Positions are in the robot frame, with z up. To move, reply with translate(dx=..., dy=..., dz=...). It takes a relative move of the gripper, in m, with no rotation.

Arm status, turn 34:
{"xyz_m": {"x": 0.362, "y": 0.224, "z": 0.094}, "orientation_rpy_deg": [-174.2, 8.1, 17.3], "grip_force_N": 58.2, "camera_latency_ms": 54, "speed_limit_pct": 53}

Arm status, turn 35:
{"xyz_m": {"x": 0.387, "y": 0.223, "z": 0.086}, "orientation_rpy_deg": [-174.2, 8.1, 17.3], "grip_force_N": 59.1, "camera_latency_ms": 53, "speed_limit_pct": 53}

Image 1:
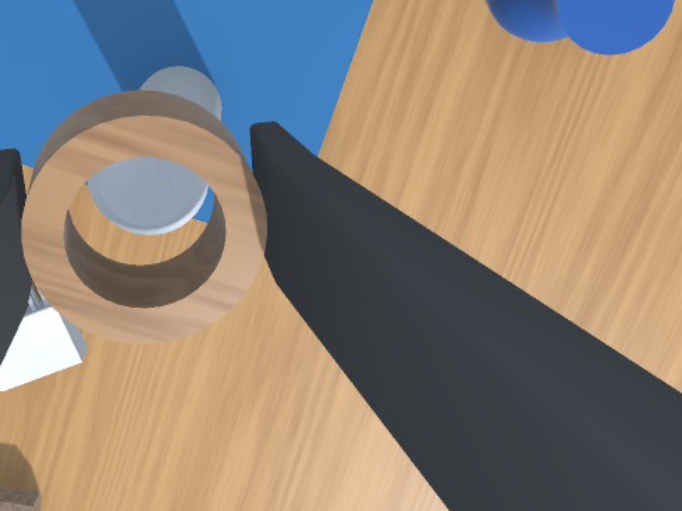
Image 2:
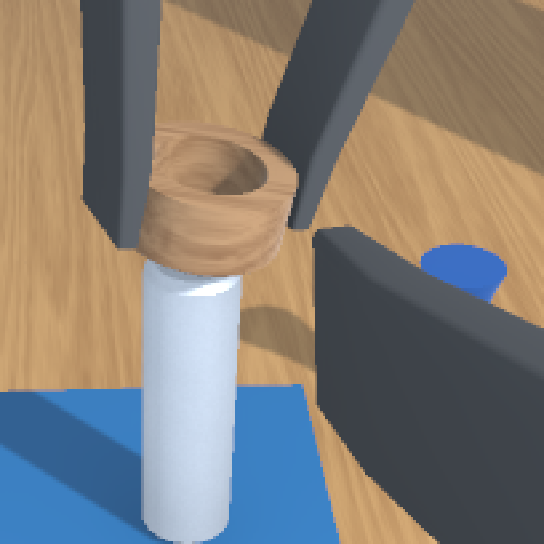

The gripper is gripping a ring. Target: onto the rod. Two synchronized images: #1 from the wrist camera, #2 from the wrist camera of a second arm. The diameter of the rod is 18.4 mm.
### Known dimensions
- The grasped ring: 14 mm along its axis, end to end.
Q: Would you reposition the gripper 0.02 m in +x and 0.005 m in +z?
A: translate(dx=0.020, dy=0.000, dz=0.005)
